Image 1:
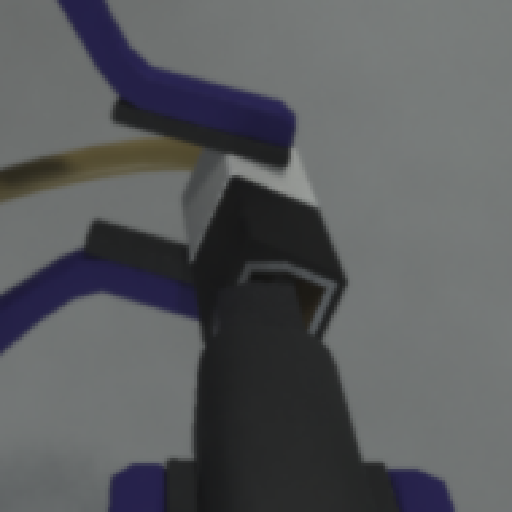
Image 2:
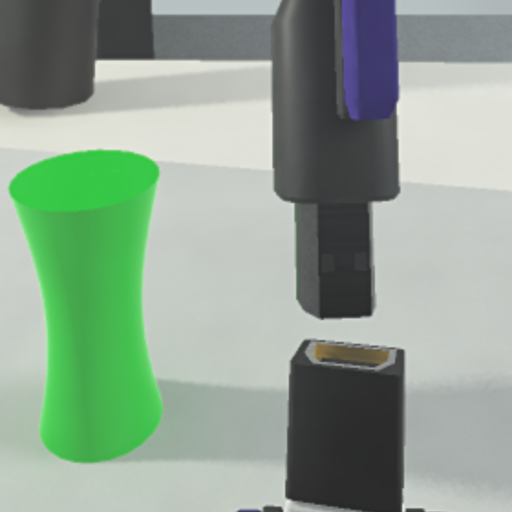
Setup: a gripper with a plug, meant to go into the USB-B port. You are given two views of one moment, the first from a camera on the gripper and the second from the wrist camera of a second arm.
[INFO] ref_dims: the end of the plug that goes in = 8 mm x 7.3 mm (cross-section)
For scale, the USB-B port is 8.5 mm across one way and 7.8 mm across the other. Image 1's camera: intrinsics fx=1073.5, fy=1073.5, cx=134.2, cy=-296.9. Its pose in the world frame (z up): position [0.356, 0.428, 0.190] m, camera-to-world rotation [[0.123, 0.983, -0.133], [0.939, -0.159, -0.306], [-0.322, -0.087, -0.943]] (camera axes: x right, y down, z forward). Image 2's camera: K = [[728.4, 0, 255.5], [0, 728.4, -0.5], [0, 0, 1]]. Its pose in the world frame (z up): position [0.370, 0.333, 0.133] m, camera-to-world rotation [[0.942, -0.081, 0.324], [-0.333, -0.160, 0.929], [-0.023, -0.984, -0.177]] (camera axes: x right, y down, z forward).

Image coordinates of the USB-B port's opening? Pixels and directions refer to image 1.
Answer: (274, 310)
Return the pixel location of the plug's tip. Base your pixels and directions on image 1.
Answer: (252, 322)
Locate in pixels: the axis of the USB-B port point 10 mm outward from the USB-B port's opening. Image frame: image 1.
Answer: (293, 379)
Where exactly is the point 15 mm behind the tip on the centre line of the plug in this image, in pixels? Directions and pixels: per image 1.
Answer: (268, 426)
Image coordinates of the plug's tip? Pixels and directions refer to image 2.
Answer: (338, 309)
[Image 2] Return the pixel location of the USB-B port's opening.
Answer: (349, 355)
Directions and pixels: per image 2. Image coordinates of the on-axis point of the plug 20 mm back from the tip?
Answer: (333, 123)
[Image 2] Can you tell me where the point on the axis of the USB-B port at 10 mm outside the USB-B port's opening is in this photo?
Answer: (351, 262)
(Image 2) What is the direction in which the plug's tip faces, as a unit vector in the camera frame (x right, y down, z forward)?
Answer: [0.01, 0.99, -0.13]
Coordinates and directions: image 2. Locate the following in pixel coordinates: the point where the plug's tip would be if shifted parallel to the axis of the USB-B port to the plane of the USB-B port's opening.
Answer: (337, 363)
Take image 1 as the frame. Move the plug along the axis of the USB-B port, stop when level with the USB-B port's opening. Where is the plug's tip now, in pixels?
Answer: (244, 288)
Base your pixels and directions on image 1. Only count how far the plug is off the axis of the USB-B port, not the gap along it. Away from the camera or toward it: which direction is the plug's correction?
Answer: Away from the camera.
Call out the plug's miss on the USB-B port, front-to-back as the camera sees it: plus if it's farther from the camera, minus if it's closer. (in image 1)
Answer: -3.1 mm
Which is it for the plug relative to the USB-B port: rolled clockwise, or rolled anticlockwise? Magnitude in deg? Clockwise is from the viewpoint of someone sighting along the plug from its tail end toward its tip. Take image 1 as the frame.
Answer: 19 degrees anticlockwise
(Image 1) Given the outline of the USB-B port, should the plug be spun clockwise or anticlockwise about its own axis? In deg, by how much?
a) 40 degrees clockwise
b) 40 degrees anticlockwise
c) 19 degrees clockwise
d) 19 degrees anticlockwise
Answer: c
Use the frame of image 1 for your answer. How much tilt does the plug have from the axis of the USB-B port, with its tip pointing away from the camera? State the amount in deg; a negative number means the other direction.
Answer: 5
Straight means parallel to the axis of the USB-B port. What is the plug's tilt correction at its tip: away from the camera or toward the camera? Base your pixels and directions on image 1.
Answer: The tip needs 5° toward the camera.
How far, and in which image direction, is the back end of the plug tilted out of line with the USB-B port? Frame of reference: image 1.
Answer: 2° to the left
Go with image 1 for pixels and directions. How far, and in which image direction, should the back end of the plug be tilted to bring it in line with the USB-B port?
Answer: 2° to the right
